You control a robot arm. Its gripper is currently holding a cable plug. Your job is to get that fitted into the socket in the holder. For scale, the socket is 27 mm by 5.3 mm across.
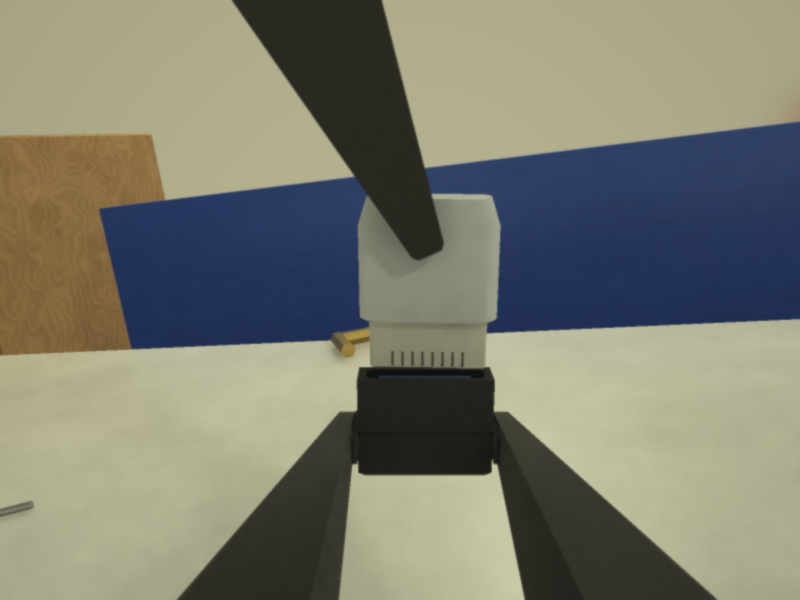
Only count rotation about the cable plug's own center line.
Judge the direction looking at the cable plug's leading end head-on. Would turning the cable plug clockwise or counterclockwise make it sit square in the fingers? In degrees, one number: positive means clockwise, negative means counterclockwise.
+3
